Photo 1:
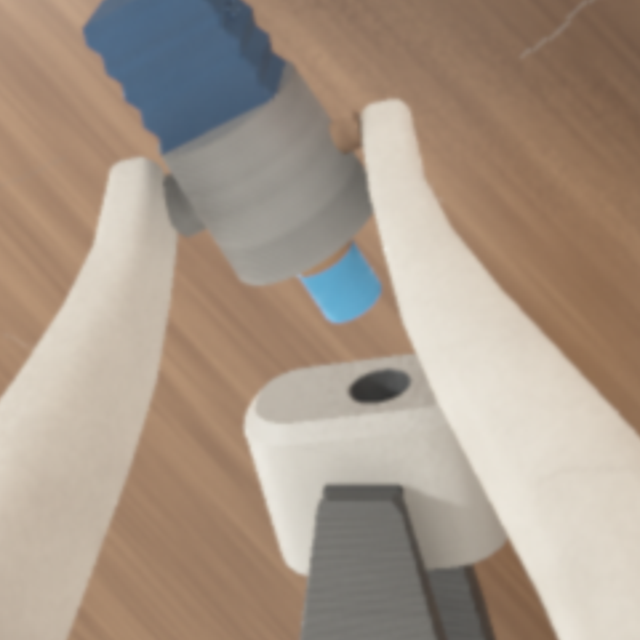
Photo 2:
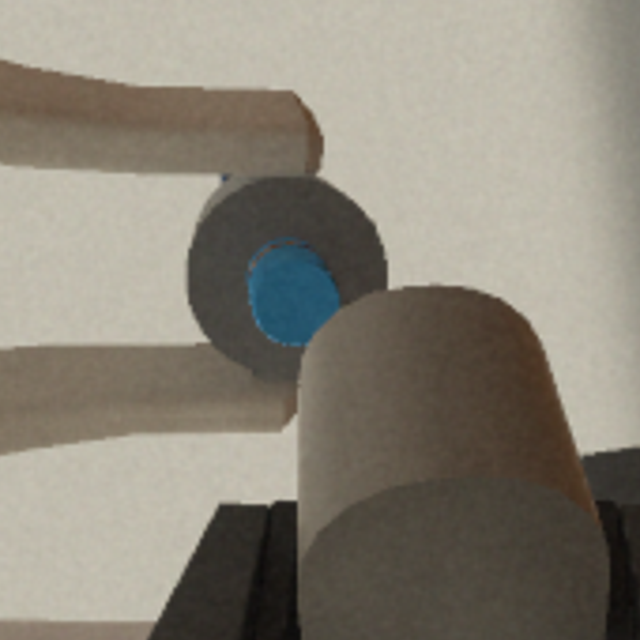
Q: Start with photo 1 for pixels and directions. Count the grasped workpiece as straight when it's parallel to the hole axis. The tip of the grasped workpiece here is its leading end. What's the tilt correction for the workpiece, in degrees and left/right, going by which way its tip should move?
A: 17° left

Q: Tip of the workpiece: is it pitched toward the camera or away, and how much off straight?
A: Away, 3°

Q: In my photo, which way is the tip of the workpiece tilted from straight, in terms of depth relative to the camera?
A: Away from the camera

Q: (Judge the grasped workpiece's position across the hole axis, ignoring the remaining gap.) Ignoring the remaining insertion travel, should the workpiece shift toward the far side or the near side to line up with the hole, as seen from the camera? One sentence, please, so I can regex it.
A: It should shift toward the far side.
